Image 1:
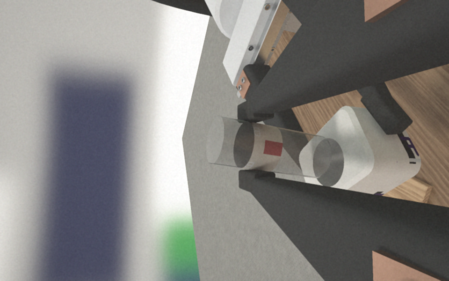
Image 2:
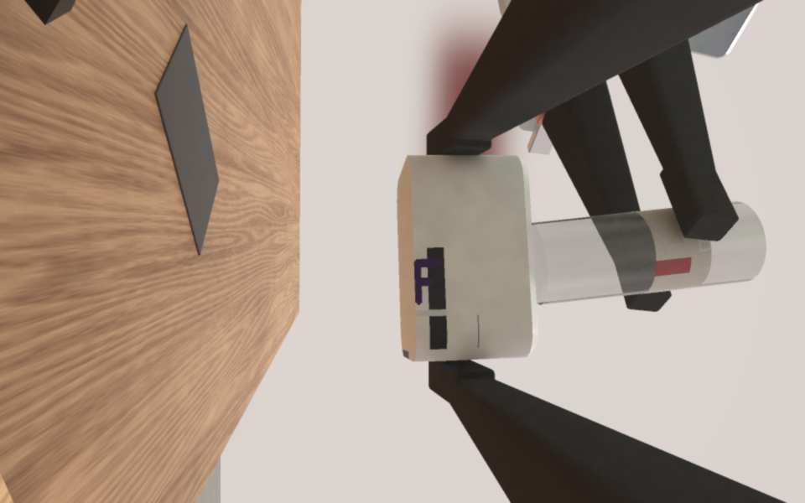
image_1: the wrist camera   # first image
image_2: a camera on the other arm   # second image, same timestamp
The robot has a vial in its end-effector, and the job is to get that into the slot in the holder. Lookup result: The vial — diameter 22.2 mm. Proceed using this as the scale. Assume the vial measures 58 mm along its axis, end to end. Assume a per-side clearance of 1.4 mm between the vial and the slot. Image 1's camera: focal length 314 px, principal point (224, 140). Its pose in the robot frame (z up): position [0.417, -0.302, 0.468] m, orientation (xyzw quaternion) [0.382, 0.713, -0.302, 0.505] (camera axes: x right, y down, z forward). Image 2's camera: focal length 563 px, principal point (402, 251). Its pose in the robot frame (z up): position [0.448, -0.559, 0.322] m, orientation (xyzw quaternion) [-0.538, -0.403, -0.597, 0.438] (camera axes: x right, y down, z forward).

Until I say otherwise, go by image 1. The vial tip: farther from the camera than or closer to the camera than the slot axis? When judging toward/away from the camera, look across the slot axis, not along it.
farther
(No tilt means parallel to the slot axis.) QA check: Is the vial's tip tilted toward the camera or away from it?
The tip is tilted 2° away from the camera.
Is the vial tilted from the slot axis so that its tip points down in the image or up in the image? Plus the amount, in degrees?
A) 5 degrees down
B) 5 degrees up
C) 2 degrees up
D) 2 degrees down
A
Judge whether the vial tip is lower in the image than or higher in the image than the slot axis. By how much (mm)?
2.5 mm higher
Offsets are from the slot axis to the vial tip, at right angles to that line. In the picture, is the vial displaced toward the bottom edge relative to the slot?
No
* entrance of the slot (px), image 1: (327, 162)
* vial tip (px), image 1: (318, 157)
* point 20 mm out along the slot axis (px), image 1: (293, 160)
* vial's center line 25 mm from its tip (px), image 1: (276, 150)
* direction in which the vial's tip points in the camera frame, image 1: [0.92, 0.15, 0.36]
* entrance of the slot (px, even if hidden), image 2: (512, 264)
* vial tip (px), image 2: (530, 264)
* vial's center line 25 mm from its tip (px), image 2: (621, 254)
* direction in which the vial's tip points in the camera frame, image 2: [-0.99, 0.11, -0.05]
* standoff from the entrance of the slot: 4.2 mm
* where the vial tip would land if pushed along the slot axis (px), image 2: (515, 264)
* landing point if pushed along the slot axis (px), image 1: (325, 157)
